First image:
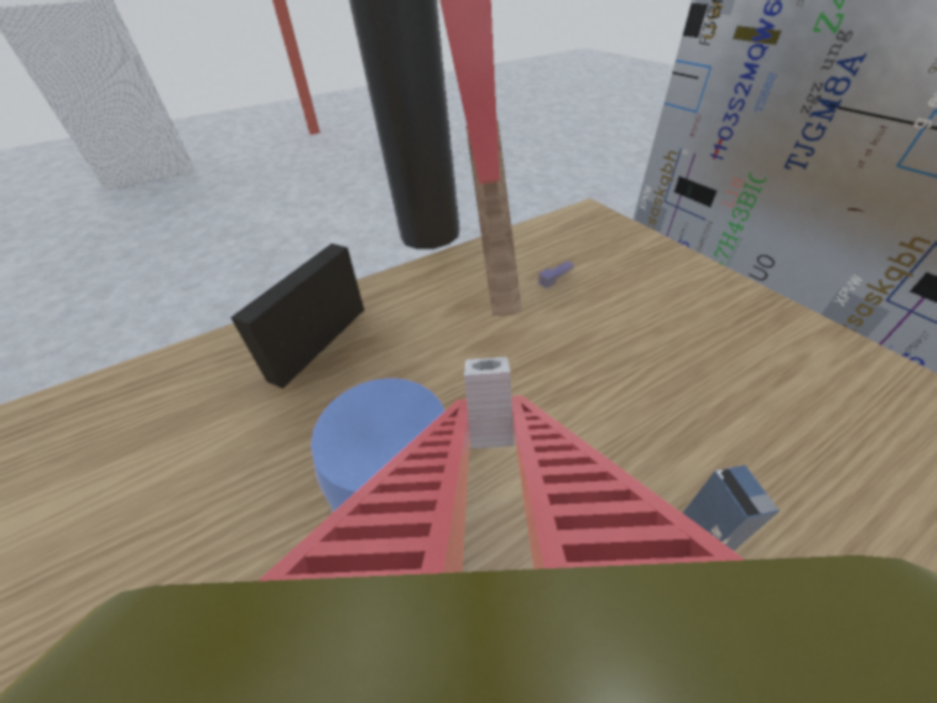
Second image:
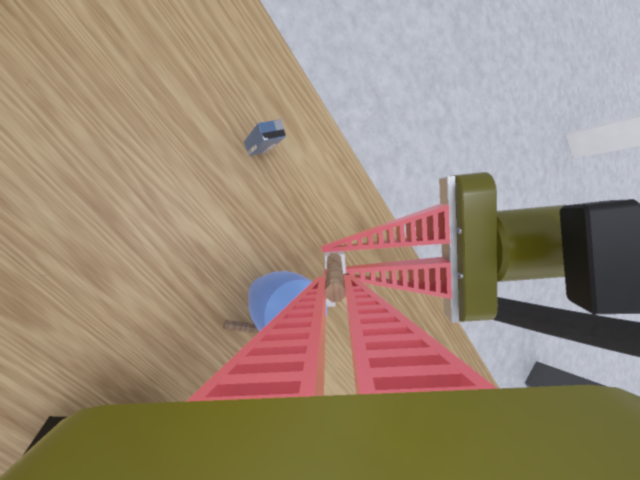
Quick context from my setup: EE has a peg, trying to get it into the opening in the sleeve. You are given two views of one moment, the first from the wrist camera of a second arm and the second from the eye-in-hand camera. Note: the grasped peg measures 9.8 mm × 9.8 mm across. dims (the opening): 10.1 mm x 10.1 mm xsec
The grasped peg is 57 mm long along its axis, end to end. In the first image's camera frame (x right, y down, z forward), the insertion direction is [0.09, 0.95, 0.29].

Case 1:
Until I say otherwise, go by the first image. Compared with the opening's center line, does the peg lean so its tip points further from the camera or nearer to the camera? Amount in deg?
2° nearer
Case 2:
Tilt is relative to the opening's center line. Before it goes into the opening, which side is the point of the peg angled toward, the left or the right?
It's angled toward the right.
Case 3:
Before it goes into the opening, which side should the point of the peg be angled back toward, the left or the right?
It should be angled back toward the left.
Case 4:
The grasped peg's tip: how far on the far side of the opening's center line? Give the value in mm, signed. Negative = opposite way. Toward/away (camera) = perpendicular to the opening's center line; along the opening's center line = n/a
1.0
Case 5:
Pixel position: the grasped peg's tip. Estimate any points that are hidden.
[507, 312]
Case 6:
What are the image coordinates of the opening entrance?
[486, 364]
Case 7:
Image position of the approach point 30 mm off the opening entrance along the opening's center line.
[479, 276]
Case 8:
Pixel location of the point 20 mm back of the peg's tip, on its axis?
[498, 251]
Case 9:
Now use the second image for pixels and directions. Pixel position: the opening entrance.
[335, 265]
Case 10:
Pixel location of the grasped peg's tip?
[334, 259]
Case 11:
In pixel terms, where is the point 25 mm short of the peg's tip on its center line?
[334, 271]
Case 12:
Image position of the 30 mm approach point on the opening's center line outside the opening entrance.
[337, 276]
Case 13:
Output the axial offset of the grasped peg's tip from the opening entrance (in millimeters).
17.2
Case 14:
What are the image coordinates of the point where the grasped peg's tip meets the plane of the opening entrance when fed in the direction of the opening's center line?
[333, 254]
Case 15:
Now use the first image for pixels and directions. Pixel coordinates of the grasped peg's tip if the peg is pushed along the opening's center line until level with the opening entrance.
[510, 362]
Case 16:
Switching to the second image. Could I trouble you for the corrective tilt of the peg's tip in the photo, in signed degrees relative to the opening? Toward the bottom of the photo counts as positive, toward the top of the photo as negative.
+4°
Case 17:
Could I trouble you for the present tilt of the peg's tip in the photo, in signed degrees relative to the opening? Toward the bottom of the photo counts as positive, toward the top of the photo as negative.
-4°
